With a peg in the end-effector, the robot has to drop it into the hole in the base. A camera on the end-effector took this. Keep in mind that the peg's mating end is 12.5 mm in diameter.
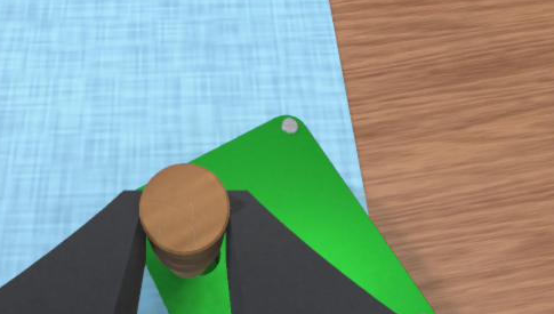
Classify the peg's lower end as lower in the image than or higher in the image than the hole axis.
lower

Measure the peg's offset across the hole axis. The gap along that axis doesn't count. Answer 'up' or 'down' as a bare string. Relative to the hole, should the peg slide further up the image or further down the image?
up

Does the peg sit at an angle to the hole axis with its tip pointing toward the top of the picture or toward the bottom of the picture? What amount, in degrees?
up, 3°

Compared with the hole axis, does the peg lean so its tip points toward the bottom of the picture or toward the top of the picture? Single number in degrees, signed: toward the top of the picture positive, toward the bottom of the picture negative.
3
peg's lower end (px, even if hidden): (188,255)
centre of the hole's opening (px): (199,252)
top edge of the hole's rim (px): (198,230)
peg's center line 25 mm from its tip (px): (187,240)
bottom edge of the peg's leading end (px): (188,274)
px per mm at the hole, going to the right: 3.3
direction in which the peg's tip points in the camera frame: [0.00, 0.46, 0.89]

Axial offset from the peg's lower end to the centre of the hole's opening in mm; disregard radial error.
Unclear when looking along the axis: roughly 0 to 14 mm. A side view would settle it.
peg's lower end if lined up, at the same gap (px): (199,246)
